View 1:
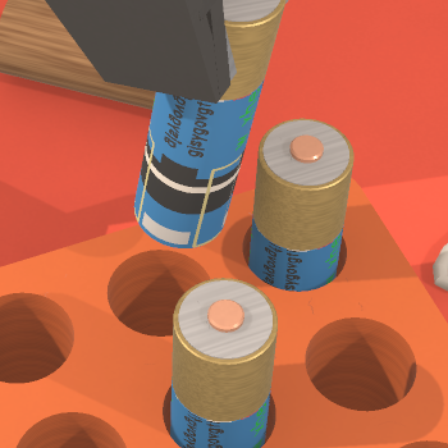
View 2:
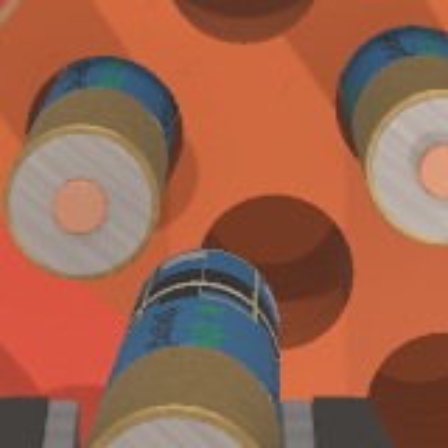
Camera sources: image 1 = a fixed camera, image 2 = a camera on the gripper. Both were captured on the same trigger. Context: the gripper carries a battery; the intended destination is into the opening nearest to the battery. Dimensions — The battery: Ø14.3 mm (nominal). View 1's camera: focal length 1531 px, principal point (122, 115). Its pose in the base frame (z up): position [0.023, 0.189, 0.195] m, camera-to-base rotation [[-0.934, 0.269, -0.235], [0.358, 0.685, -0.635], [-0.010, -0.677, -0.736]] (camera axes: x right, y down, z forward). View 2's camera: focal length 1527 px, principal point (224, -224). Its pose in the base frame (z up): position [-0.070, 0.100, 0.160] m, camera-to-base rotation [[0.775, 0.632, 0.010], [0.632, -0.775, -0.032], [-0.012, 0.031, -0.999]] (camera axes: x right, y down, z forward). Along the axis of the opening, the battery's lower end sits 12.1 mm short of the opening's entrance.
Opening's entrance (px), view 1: (160, 292)
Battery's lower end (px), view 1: (179, 211)
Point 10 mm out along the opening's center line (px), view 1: (160, 253)
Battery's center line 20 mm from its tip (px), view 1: (198, 130)
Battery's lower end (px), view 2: (205, 322)
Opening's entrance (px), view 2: (274, 272)
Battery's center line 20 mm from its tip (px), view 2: (196, 383)
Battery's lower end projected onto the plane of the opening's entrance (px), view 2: (208, 277)
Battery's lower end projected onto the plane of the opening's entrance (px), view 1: (178, 259)

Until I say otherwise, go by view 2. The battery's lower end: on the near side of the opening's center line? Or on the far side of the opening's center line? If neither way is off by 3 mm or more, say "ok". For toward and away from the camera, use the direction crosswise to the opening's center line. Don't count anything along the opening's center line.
ok

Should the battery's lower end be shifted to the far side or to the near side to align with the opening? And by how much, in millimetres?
0.6 mm to the near side

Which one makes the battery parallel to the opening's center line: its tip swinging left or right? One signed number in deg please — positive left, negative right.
+1

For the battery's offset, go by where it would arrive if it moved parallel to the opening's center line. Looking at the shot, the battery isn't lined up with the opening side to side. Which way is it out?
Left

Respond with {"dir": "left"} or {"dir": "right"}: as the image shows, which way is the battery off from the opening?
{"dir": "left"}

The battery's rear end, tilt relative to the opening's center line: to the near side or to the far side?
Near side
